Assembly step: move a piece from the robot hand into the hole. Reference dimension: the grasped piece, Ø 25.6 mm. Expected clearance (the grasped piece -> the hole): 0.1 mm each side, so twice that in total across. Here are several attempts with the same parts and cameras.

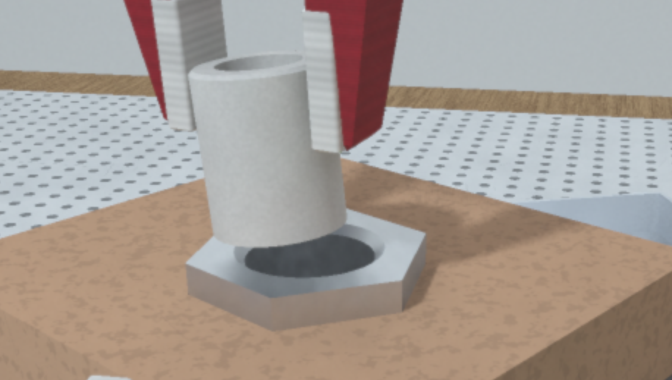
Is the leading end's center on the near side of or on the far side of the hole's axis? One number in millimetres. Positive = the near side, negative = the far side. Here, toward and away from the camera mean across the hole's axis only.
4.1
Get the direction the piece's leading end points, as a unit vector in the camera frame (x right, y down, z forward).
[0.09, 0.94, 0.34]

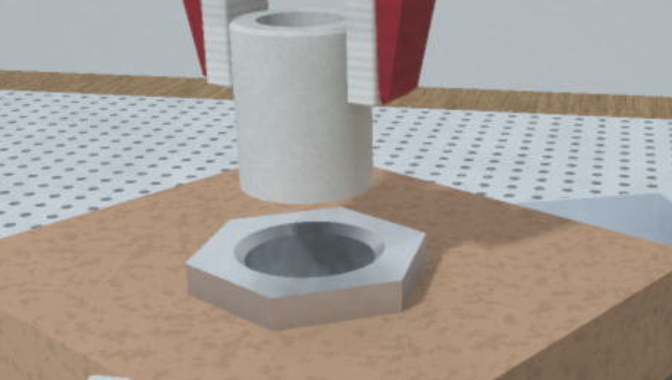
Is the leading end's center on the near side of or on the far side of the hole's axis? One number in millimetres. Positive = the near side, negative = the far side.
0.0
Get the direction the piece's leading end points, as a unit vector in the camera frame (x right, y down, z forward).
[0.01, 0.92, 0.38]

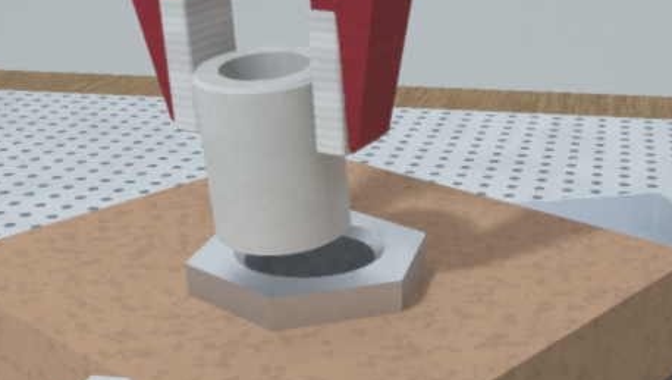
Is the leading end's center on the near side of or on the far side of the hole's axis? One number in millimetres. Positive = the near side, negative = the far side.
5.6
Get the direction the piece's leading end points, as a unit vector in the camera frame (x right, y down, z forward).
[0.06, 0.88, 0.47]
